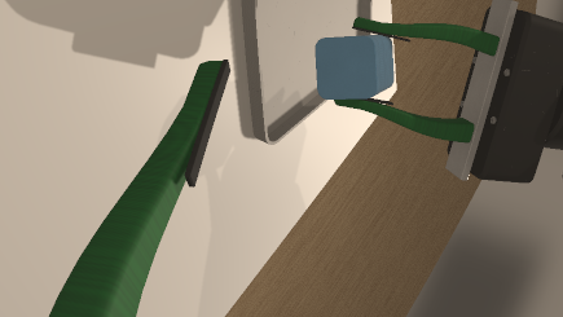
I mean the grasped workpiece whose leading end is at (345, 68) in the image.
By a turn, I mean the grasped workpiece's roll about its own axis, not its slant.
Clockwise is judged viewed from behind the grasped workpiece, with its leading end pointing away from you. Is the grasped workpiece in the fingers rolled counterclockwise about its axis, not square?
no
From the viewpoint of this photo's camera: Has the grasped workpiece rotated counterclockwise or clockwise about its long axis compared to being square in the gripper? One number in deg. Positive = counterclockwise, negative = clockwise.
18
